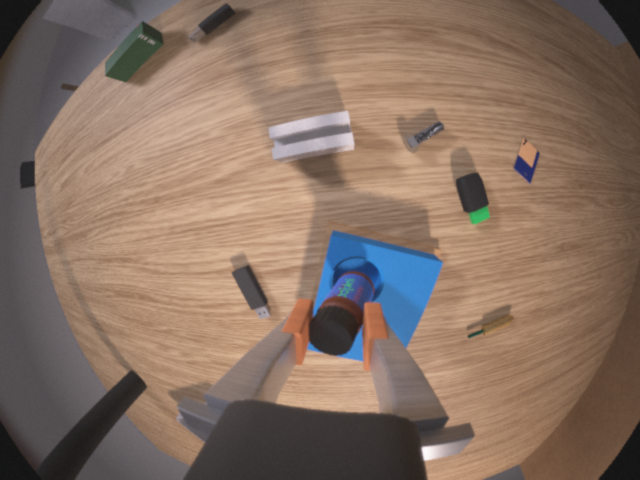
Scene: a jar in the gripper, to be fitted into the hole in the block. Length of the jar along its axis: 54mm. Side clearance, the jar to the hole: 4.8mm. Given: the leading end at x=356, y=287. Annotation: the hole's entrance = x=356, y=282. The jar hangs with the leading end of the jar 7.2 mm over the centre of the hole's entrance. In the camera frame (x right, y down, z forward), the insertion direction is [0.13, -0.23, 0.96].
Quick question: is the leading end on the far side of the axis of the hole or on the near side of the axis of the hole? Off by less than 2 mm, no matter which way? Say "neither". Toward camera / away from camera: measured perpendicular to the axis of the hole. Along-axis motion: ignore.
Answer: neither
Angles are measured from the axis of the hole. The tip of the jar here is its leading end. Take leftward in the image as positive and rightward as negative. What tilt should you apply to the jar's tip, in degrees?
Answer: 15°
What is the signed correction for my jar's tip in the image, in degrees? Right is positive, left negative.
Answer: -15°
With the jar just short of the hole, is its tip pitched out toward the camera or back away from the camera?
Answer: Out toward the camera
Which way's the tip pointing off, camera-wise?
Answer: Toward the camera.
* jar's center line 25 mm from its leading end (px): x=345, y=307
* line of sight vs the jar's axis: 33°
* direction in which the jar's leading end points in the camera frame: [0.38, -0.30, 0.87]
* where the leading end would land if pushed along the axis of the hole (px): x=356, y=282
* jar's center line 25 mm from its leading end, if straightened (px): x=357, y=305
